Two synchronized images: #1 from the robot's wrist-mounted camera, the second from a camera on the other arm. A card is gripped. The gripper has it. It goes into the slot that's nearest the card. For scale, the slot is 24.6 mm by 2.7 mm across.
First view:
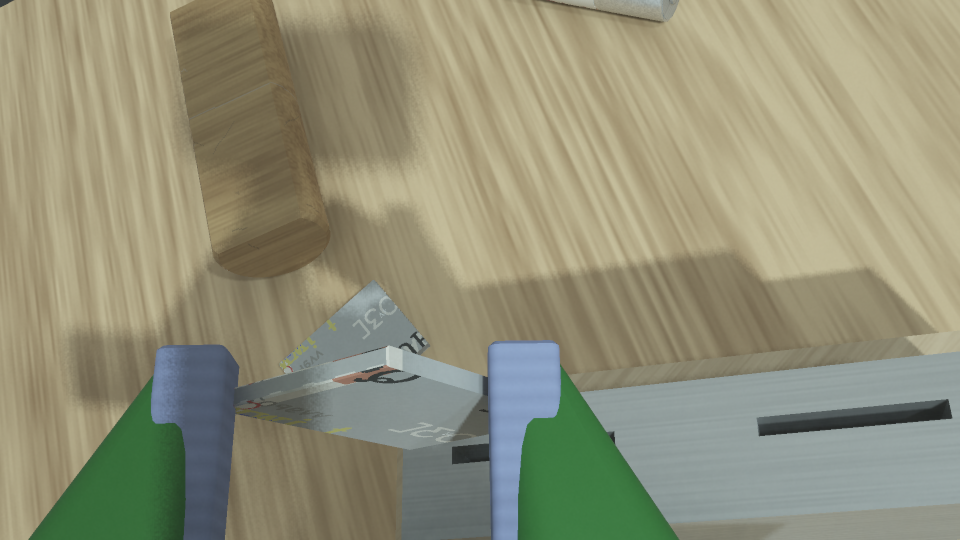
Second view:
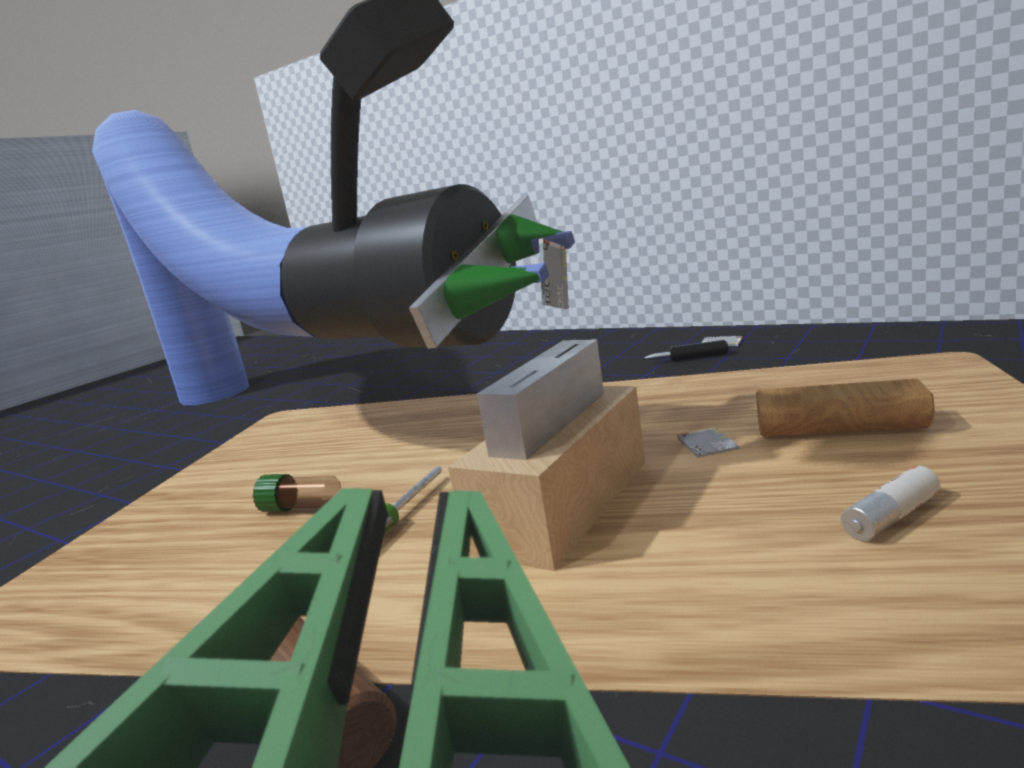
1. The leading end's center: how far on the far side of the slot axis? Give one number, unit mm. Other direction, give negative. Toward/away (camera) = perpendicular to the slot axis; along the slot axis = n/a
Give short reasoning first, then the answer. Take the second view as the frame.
The second view: leading end at [555, 306], slot at [567, 350]
The first view: leading end at [484, 427], slot at [531, 448]
Let g be the gap along the axis, d the offset away from the second view's camera, and s the offset to the right in the second view
s ≈ -2.4 mm
In the second view it looks 22.4 mm out along the axis: 0.97 g + 0.25 d = 22.4
In the first view it looks 2.1 mm across the axis (down is positive): 0.96 d - 0.27 s = 2.1
Solving: g = 22.7 mm, d = 1.5 mm
Answer: 1.5
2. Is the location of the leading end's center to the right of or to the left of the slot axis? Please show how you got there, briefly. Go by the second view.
Leading end at [555, 306], slot at [567, 350]
Gap along the axis ≈ 22.7 mm
Pushed straight in, it lands at [562, 350]
Its miss has a component of 4.7 px left
Scale that way ≈ 1.99 px/mm
Offset = 4.7 / 1.99 = 2.4 mm
Answer: left
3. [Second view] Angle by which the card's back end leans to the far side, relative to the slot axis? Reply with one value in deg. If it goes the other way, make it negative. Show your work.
If it were straight, the card would be seen about 79° from end-on
It's seen about 98° from end-on
Its back end leans 98 - 79 = 19° to the far side, so its leading end points to the near side
Answer: 19
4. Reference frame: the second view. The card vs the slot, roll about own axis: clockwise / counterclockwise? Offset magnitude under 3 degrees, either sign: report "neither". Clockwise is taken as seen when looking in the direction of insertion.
neither
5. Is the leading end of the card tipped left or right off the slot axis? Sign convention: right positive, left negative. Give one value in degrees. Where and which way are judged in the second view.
-6
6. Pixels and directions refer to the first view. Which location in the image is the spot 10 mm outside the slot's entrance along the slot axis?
[513, 430]
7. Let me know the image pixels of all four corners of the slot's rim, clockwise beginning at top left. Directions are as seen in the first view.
[452, 446], [614, 431], [615, 449], [452, 464]
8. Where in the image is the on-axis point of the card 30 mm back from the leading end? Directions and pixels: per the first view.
[311, 383]
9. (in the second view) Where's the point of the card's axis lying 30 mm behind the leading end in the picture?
[553, 247]
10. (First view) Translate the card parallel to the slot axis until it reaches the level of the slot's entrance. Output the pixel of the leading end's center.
[531, 467]
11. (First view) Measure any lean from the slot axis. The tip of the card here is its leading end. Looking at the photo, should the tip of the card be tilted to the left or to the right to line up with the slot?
To the left.
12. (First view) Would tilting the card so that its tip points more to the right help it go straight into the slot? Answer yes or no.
no
